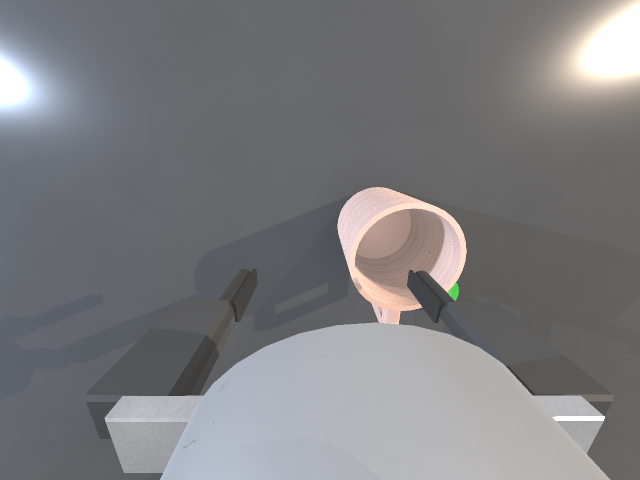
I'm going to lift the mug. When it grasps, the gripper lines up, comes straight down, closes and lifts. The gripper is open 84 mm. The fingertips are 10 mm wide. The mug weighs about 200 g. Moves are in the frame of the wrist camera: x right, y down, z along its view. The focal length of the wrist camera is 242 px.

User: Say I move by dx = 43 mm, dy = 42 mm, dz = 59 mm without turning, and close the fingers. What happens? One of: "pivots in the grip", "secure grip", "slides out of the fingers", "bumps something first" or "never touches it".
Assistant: secure grip

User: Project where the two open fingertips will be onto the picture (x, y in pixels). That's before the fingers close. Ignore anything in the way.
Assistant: [330, 317] and [434, 318]

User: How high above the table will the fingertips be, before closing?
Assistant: 65 mm

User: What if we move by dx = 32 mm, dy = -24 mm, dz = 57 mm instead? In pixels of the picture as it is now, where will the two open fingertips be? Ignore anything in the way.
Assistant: [316, 235] and [421, 237]
